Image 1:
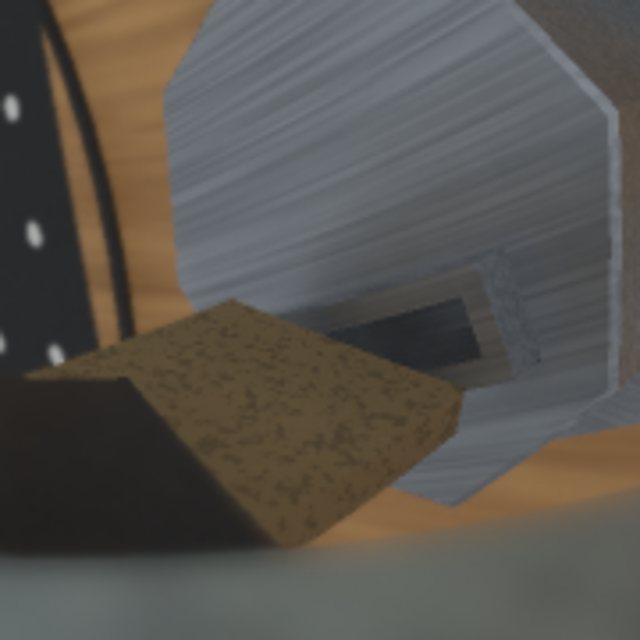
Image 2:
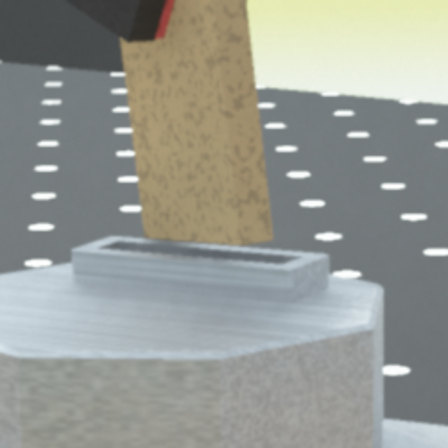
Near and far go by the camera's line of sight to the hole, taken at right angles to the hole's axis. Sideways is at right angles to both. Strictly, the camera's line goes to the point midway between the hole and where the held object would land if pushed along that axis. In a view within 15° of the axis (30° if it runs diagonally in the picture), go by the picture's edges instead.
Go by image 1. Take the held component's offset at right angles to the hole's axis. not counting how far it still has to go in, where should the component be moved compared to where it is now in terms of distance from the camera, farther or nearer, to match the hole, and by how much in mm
nearer, 1.6 mm
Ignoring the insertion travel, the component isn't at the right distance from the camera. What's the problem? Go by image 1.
It's too far from the camera.
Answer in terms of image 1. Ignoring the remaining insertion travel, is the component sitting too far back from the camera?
Yes.
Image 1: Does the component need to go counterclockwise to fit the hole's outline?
Yes
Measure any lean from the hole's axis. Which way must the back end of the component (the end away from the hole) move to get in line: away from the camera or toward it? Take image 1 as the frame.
Away from the camera
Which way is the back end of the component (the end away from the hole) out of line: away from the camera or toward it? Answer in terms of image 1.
Toward it
